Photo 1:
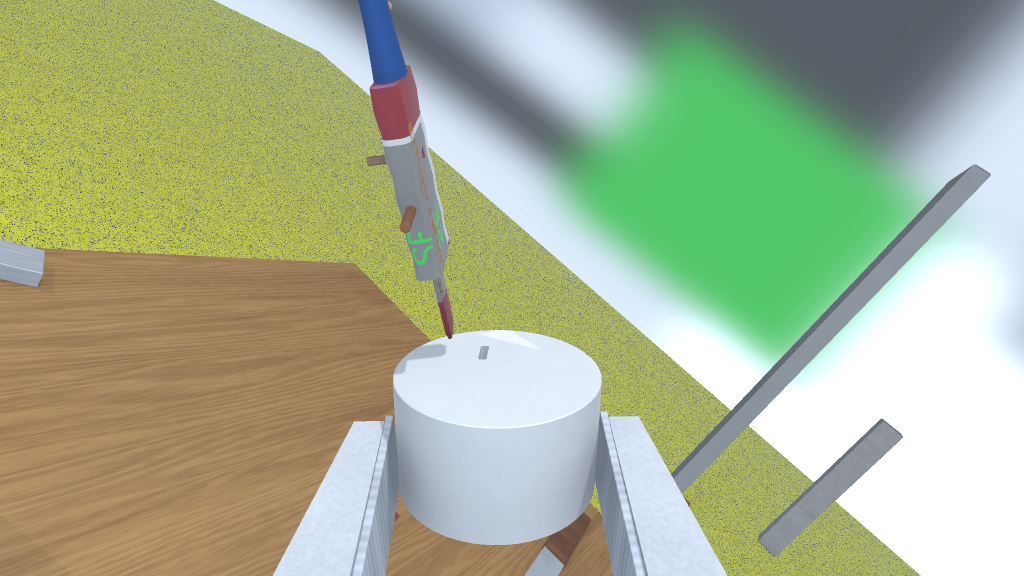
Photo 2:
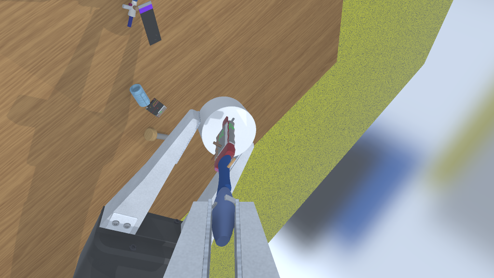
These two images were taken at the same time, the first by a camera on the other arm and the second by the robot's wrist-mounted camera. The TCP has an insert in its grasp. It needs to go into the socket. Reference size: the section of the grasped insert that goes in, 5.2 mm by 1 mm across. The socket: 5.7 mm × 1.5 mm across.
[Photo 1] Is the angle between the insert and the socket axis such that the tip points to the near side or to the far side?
Far side
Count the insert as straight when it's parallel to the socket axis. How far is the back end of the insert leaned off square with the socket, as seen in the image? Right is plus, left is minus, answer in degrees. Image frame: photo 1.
-9.6°
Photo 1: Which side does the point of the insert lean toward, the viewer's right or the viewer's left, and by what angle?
The viewer's right, 9.6°
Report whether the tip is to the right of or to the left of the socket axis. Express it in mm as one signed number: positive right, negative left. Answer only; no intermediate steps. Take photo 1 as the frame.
-5.7
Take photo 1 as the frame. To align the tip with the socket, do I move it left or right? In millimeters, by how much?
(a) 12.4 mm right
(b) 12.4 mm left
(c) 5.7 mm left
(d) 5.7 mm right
d
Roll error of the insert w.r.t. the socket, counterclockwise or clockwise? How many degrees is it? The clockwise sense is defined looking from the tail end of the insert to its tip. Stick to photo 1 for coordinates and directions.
1.9° counterclockwise
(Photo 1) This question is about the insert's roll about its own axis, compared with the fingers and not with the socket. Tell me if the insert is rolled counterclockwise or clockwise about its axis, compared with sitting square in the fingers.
Clockwise
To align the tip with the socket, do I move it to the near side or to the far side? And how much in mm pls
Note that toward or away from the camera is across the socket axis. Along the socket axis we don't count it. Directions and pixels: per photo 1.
1.3 mm to the near side
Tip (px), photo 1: (451, 332)
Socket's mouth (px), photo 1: (483, 352)
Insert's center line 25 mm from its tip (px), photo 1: (420, 203)
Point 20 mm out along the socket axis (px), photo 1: (483, 243)
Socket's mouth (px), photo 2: (231, 121)
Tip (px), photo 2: (225, 118)
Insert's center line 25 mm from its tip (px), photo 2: (224, 140)
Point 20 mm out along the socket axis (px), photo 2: (240, 134)
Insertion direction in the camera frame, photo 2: [-0.29, -0.41, 0.87]
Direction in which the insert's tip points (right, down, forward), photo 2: [-0.05, -0.51, 0.86]
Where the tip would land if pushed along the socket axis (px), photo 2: (224, 116)
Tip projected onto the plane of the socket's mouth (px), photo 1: (451, 350)
